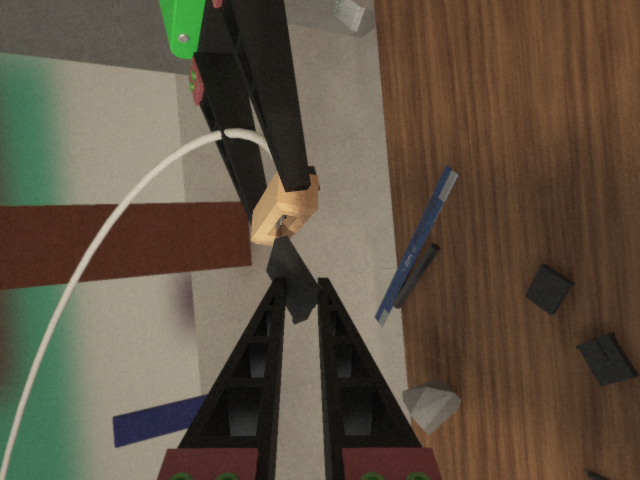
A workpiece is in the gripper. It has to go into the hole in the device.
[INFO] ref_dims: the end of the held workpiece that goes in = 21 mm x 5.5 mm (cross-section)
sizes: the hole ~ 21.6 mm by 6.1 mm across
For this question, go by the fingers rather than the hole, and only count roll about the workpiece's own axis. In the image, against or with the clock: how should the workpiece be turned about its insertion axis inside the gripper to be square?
against the clock

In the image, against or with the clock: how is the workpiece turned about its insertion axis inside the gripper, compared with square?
with the clock

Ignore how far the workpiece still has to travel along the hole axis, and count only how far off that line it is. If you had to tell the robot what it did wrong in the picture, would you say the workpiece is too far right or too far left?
I'd say it's too far left.

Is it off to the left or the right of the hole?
left

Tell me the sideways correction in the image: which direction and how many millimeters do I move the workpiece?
Right, 2 mm

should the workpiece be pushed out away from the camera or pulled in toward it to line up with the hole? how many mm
pulled in toward the camera, 4 mm

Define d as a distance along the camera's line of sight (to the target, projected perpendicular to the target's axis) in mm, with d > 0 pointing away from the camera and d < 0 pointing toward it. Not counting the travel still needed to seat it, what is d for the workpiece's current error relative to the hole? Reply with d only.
4

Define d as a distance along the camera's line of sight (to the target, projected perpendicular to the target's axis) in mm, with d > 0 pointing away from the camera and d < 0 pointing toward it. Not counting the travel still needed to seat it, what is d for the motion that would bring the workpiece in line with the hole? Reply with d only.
-4

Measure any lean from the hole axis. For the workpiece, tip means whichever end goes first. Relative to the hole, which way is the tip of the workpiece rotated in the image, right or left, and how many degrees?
Left, 29.4 degrees

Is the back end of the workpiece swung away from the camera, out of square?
No
